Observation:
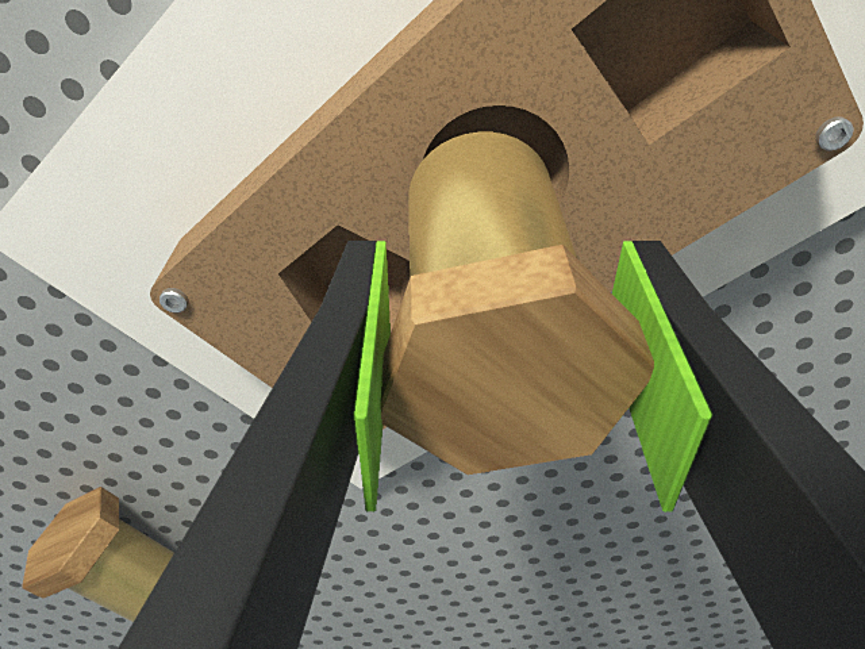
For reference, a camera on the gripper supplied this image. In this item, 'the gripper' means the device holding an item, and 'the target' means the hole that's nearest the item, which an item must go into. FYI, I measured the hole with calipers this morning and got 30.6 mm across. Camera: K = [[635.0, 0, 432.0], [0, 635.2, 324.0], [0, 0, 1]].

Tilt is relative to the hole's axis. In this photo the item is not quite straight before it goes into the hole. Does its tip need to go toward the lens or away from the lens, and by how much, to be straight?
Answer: Away from the lens, 4.4°

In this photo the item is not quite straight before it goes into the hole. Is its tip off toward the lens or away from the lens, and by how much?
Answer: Toward the lens, 4.4°

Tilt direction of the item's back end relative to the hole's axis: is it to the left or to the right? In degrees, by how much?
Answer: Right, 1.4°

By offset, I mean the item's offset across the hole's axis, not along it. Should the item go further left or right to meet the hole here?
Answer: right

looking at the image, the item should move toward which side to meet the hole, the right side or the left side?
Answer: the right side

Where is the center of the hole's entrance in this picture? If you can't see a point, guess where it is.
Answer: (494, 179)

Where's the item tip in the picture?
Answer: (478, 193)

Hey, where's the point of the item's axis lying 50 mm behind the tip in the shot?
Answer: (510, 380)

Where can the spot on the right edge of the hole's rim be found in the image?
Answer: (569, 166)

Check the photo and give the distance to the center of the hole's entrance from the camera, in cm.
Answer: 13.4 cm

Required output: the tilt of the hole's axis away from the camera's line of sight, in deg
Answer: 26.7°

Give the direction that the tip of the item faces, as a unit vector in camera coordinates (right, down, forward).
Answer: [-0.04, -0.68, 0.73]

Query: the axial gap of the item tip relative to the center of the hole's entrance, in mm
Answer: 4.9 mm

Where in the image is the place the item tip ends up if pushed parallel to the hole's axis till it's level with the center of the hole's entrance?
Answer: (477, 181)

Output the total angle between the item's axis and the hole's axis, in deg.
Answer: 4.7°
